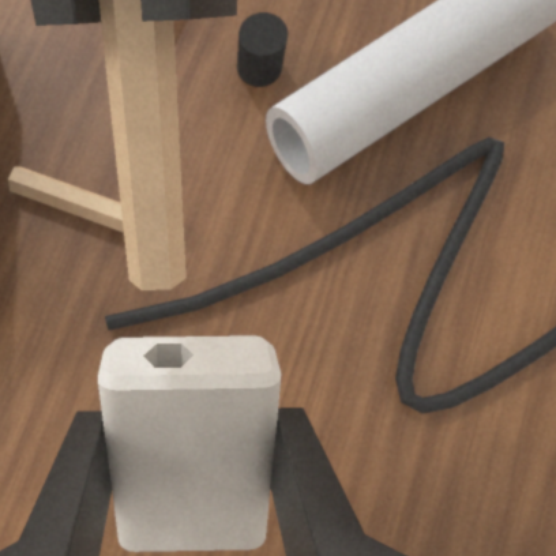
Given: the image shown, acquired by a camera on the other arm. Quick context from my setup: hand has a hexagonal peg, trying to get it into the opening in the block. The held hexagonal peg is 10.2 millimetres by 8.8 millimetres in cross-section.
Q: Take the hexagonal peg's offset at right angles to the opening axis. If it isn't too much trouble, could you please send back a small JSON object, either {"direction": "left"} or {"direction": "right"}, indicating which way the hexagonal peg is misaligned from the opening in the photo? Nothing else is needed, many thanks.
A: {"direction": "left"}
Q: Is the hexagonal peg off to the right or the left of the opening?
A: It's off to the left.
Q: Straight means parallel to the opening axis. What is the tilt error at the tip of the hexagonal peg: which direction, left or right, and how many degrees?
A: Right, 2°
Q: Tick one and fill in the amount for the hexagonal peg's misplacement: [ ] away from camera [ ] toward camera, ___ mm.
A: Toward camera, 5 mm
